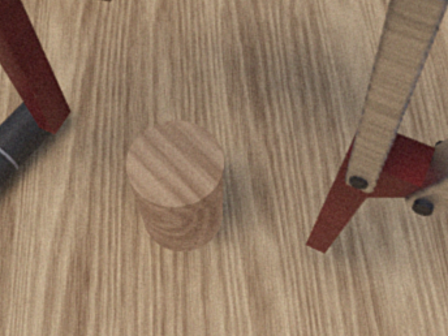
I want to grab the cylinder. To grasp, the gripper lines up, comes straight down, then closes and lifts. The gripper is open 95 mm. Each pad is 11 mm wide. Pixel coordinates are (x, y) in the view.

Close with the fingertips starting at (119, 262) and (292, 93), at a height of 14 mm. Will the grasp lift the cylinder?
Yes.
